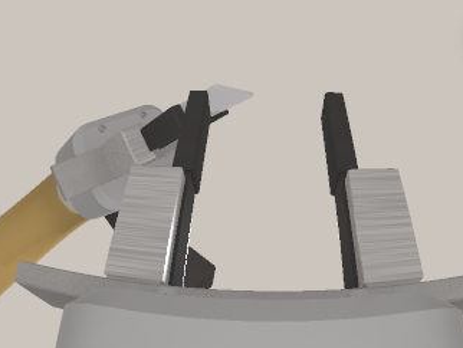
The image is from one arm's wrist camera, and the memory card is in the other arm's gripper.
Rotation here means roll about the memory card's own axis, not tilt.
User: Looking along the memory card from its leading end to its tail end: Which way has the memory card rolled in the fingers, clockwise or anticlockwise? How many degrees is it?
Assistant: Clockwise, 21.8 degrees

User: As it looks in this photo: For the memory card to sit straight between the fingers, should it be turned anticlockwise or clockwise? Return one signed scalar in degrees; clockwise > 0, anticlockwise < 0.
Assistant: -21.8

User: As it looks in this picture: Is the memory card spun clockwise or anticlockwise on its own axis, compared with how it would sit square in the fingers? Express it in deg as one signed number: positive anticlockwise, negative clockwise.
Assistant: -21.8
